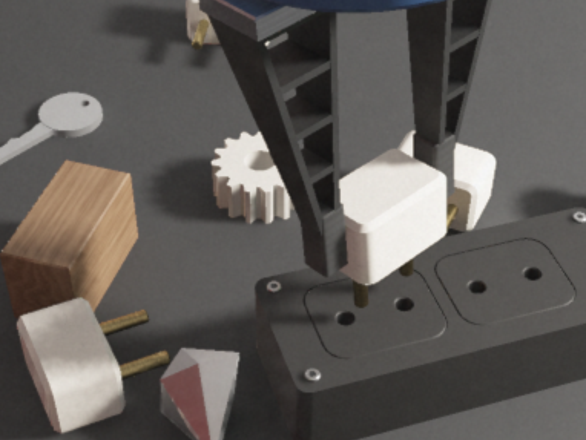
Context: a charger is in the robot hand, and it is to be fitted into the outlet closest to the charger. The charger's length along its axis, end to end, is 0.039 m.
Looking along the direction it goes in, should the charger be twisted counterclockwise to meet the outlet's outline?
No.

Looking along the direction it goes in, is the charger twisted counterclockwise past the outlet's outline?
Yes.

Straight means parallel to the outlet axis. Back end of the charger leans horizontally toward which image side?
Left

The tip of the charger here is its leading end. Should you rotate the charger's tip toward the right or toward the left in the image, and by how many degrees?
Toward the left, 6°

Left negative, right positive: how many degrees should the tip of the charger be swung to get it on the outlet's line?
-6°

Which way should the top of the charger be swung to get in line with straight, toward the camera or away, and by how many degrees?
Toward the camera, 3°

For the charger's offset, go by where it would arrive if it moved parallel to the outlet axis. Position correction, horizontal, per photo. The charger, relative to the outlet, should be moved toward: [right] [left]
Left

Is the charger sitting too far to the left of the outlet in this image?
No

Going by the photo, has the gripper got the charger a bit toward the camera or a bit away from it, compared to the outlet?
A bit away from the camera, 3.9 mm.

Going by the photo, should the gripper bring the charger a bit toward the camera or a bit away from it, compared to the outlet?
A bit toward the camera, 3.9 mm.
